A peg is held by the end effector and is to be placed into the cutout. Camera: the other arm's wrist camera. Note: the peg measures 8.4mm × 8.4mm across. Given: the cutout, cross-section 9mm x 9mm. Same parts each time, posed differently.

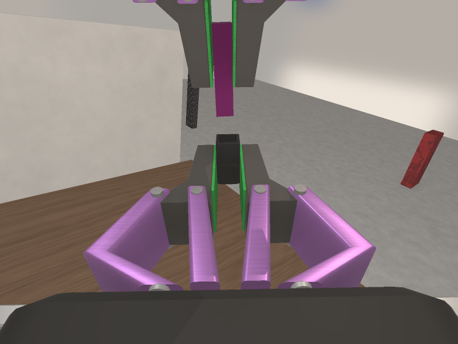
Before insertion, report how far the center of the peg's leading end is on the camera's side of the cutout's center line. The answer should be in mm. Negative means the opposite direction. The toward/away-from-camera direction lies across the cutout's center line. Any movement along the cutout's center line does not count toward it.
-11
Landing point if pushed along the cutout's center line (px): (224, 129)
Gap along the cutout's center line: 9 mm

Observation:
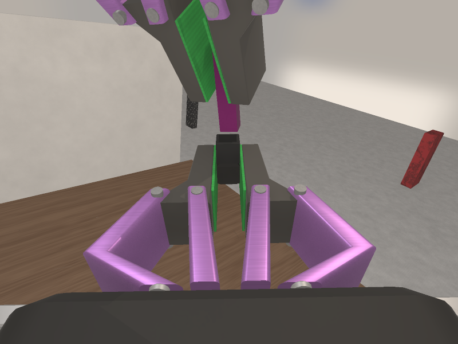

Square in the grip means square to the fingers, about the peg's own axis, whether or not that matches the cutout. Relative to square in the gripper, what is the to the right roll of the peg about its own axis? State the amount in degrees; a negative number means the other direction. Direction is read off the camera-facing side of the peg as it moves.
13

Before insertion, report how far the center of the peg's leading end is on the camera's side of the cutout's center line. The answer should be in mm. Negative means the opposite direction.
-1

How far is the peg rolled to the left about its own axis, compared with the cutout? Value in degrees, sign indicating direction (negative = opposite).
12
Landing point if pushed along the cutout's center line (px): (230, 137)
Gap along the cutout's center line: 5 mm

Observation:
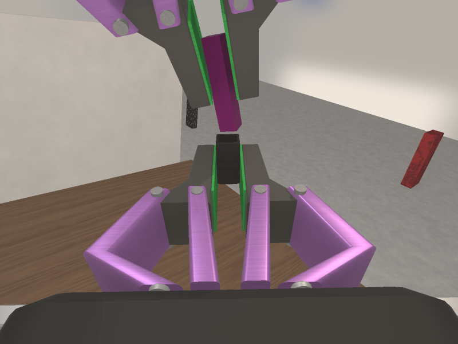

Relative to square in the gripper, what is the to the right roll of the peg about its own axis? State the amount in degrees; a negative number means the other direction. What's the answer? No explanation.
-20

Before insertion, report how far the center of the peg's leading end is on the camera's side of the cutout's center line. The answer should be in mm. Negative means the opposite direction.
-1

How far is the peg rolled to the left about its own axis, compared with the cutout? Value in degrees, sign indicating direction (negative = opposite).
20
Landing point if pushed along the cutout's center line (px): (231, 137)
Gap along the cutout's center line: 5 mm

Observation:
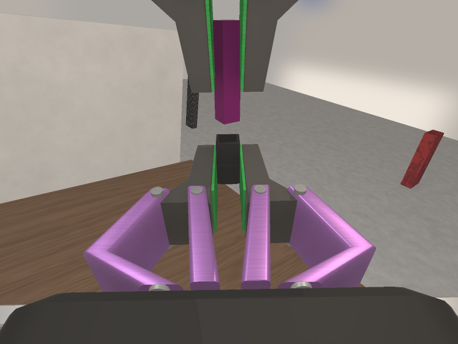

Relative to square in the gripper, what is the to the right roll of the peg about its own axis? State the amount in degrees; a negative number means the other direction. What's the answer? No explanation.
30

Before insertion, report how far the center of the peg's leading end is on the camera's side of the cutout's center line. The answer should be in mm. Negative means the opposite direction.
2

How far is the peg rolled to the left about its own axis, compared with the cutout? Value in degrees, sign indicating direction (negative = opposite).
-30
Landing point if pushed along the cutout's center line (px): (227, 139)
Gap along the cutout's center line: 10 mm
